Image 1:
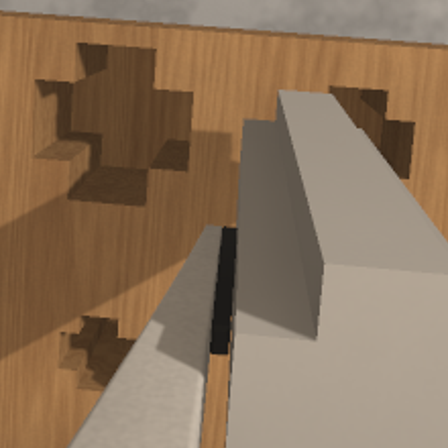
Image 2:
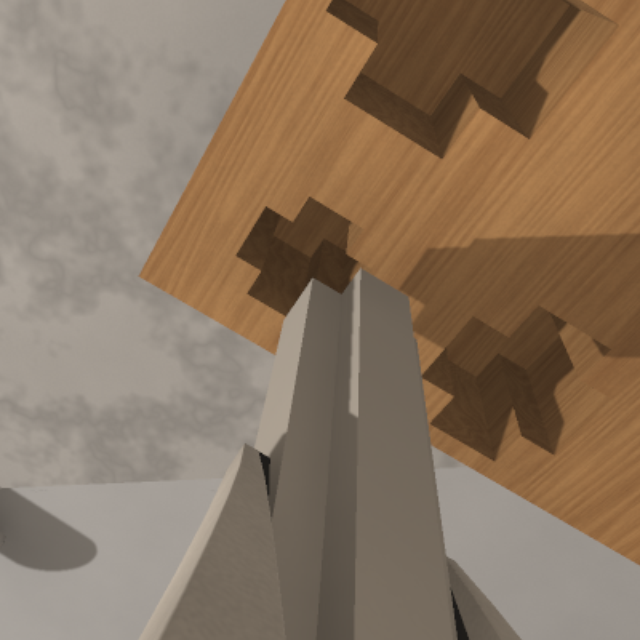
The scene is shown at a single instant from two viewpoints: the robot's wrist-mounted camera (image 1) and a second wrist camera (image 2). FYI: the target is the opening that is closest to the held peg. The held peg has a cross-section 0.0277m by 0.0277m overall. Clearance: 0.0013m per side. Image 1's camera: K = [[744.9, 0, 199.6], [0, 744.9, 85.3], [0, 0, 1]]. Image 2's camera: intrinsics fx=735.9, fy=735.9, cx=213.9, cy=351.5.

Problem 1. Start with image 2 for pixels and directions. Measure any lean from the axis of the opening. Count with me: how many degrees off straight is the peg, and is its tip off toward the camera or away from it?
2 degrees, away from the camera.
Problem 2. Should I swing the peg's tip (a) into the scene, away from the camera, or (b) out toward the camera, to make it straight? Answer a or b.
b
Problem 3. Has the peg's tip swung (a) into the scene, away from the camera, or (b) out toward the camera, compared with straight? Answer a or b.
a
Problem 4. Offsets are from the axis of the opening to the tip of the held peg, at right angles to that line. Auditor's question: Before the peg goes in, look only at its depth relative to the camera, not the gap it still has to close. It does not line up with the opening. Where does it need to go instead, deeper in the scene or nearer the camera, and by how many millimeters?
Nearer the camera, 7.4 mm
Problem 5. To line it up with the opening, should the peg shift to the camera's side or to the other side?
the camera's side
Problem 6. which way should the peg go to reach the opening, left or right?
left
